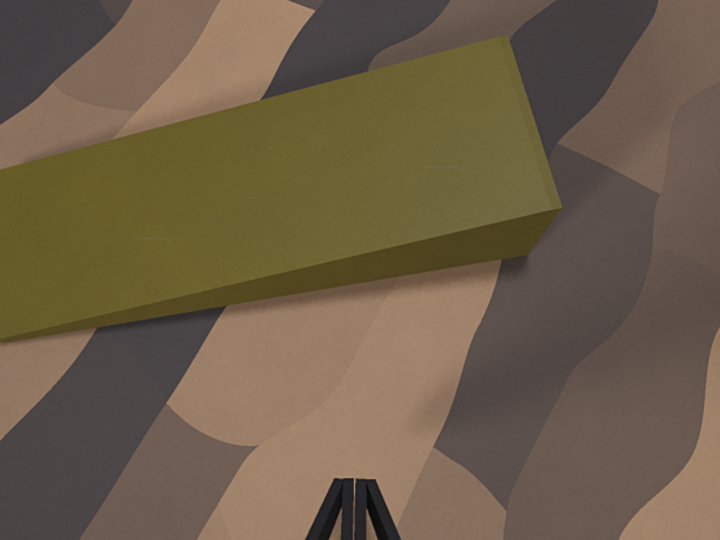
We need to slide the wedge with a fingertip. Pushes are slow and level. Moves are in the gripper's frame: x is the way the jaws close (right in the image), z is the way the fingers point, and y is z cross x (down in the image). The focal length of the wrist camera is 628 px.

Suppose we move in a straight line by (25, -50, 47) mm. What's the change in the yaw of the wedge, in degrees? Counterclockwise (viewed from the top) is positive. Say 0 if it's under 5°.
22
